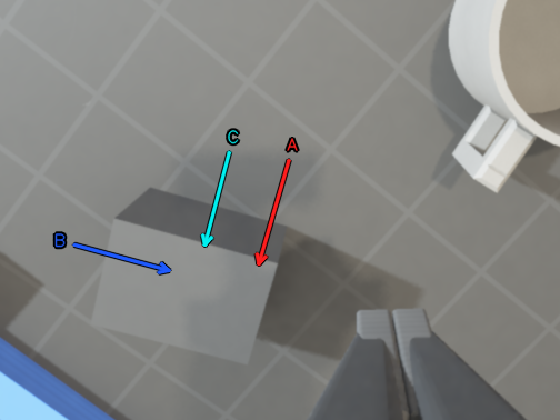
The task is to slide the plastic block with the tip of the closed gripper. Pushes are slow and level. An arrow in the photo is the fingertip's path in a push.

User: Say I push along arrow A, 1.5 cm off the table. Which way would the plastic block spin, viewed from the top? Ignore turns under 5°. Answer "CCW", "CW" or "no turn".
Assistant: CW
